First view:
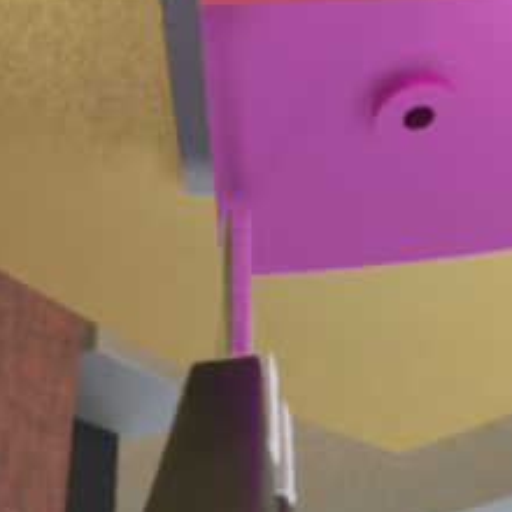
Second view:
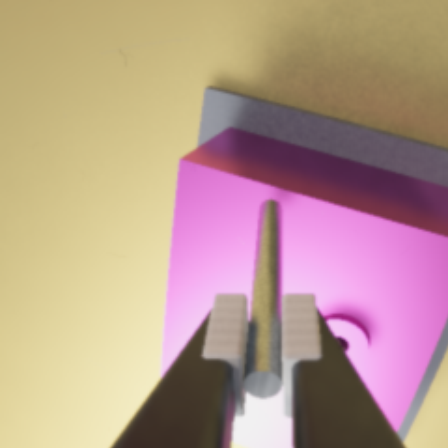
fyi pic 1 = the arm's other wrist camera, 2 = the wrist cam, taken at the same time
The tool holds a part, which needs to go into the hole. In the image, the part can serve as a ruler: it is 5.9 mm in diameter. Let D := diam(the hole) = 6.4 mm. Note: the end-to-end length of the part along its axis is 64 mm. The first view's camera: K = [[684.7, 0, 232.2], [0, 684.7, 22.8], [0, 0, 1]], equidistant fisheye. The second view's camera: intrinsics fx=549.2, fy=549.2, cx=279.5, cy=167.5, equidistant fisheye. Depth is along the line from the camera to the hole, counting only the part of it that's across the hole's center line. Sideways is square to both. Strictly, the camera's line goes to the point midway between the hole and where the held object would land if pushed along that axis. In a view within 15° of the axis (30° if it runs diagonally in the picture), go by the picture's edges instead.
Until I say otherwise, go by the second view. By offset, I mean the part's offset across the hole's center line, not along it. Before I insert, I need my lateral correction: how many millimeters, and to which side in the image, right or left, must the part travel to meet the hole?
32.9 mm, right

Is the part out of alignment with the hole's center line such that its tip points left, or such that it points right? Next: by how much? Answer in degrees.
Left, 16.5°

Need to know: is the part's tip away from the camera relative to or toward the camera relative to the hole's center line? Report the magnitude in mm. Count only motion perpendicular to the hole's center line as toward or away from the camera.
Toward, 28.9 mm

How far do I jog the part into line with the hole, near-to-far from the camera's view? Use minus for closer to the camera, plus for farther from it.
+28.9 mm
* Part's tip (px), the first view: (237, 219)
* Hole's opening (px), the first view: (418, 118)
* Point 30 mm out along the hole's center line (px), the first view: (459, 247)
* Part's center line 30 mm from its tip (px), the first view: (234, 317)
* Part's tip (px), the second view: (270, 209)
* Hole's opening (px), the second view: (338, 345)
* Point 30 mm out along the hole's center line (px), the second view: (310, 417)
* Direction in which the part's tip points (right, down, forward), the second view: [0.00, -0.34, 0.94]
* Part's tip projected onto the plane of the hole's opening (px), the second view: (271, 208)
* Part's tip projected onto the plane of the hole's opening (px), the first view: (236, 215)

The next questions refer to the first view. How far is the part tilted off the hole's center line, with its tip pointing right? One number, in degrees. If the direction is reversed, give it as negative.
-0.6

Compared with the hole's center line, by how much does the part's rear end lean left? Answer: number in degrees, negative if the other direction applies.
-0.6
